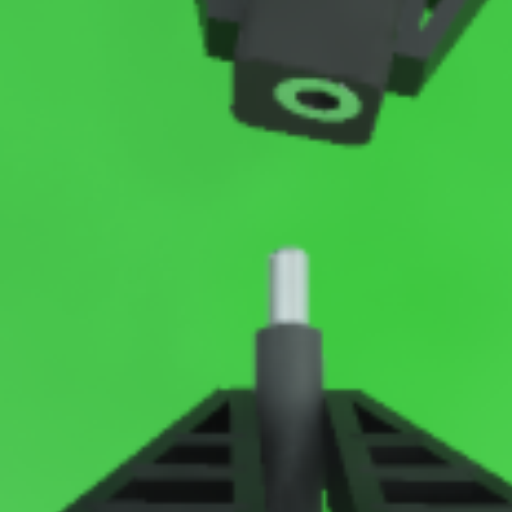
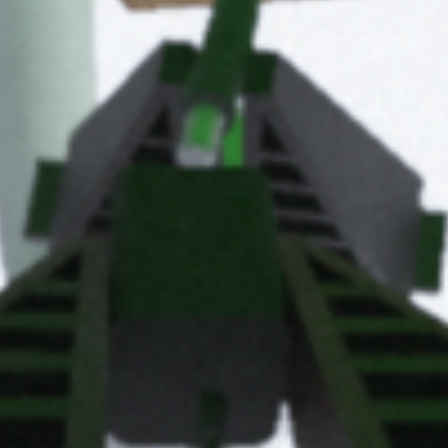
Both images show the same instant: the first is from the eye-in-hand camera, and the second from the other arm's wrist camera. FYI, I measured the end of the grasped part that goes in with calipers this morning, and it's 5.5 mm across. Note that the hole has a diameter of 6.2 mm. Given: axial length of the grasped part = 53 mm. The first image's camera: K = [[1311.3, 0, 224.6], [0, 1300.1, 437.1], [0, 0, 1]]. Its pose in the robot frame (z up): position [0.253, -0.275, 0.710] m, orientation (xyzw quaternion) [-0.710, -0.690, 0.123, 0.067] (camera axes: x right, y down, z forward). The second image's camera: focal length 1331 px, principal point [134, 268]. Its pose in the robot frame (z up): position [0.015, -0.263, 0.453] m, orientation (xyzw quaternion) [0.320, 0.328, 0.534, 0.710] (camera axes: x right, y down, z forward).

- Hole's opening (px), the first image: [317, 99]
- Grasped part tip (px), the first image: [288, 252]
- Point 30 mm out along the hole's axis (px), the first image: [273, 308]
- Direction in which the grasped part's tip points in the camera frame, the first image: [0.01, -0.98, 0.17]
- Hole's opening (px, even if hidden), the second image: [199, 246]
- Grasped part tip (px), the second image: [195, 157]
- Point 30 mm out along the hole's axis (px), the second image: [191, 122]
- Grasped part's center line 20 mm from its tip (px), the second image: [215, 85]
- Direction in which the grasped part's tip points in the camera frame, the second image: [-0.19, 0.63, -0.75]
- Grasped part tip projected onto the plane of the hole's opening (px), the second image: [202, 253]
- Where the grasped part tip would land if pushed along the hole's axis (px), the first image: [321, 96]
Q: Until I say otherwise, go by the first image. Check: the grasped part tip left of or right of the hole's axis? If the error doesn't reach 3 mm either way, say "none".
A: none
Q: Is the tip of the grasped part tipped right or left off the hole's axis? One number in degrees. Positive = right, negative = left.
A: -11
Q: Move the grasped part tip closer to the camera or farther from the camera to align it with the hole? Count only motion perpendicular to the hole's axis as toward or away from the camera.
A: Farther
